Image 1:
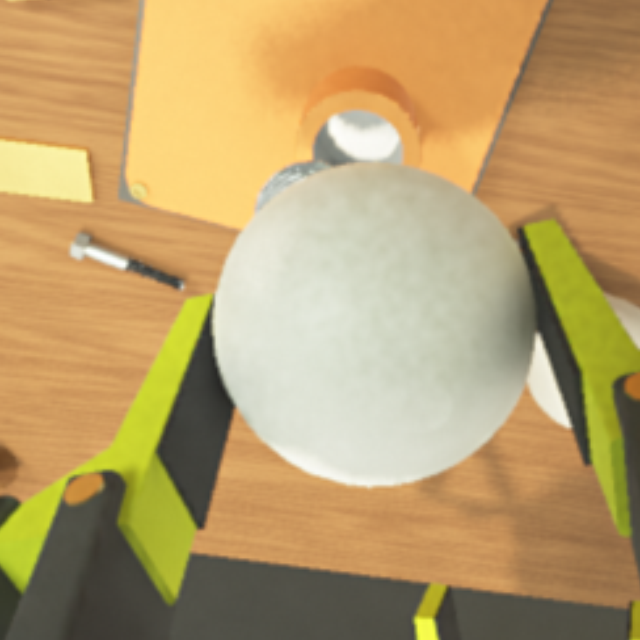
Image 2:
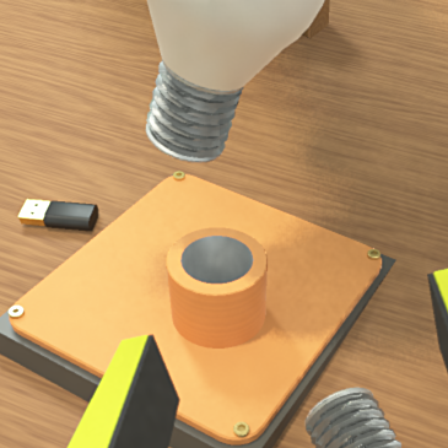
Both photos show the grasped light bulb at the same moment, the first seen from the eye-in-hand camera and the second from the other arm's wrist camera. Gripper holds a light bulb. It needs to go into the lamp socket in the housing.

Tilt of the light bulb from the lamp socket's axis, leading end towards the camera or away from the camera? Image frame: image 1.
away
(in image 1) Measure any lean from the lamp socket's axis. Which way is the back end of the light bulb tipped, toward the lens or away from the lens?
Toward the lens
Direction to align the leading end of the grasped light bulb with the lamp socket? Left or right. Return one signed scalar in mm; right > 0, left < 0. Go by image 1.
10.9
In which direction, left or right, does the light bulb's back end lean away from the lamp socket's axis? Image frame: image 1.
right
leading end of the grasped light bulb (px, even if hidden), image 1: (307, 212)
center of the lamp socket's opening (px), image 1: (357, 155)
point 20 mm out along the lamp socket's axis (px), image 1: (355, 182)
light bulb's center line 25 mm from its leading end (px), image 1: (331, 251)
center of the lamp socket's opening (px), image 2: (217, 259)
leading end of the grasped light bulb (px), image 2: (184, 140)
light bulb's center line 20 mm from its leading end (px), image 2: (199, 83)
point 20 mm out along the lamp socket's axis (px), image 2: (215, 215)
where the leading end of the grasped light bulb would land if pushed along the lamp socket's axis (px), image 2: (191, 248)
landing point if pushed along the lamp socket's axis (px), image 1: (320, 146)
